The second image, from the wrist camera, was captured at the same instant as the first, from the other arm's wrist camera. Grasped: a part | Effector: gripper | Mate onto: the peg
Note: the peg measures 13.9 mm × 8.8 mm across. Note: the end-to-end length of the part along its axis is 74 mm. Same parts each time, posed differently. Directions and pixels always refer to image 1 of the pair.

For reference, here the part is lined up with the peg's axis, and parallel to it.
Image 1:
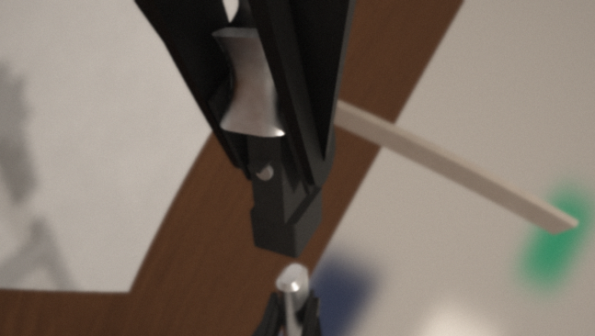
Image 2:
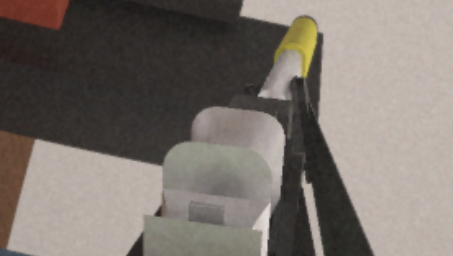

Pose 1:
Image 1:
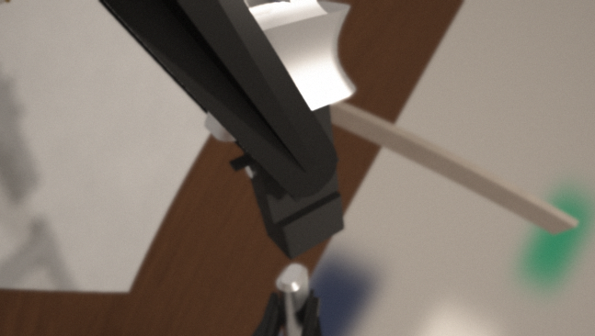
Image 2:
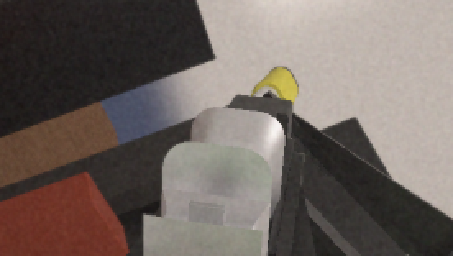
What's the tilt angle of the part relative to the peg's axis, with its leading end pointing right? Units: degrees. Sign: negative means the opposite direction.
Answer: 7.4
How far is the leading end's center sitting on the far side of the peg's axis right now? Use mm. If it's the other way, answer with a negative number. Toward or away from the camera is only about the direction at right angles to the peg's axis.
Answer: -2.1
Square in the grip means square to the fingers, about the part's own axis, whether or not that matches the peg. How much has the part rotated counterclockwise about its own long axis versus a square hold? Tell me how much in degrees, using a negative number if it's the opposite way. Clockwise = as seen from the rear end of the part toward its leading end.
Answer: 0.0
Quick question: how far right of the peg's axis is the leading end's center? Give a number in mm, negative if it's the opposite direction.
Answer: 5.1
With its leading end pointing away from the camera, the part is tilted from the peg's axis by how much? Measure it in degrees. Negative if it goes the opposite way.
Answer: 2.9
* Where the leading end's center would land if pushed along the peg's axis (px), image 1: [306, 277]
